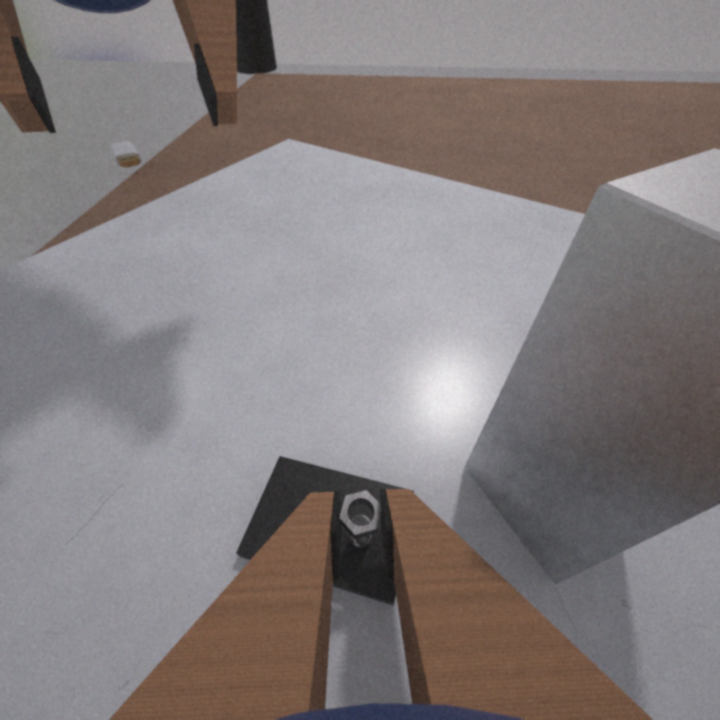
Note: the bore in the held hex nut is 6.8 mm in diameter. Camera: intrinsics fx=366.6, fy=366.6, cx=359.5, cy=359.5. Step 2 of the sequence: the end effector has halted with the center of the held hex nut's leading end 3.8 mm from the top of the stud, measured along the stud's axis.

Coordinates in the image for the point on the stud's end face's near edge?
(361, 537)
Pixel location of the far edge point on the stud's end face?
(360, 514)
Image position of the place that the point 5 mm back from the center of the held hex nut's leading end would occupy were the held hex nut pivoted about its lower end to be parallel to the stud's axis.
(360, 510)
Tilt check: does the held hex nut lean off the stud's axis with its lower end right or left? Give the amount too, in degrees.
Left, 2°
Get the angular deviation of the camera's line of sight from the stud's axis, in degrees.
17°
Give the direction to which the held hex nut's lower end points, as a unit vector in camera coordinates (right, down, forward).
[-0.02, 0.62, 0.78]
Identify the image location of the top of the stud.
(360, 525)
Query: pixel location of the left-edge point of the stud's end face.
(350, 525)
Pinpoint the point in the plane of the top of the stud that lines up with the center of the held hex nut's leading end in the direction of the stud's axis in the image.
(360, 522)
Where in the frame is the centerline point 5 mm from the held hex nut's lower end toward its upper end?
(361, 511)
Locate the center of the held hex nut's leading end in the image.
(360, 517)
